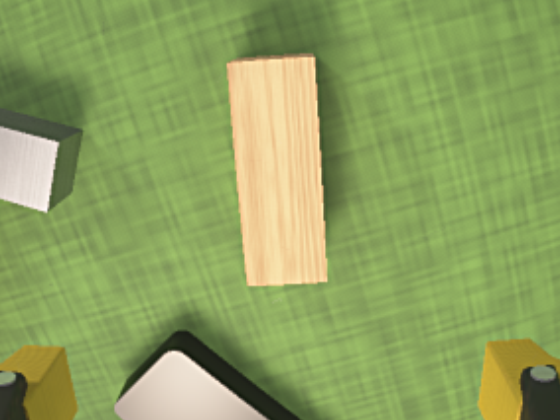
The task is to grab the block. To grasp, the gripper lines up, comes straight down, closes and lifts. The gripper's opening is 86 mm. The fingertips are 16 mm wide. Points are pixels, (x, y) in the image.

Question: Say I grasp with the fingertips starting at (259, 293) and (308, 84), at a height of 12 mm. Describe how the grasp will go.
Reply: A finger hits the block on the way in.
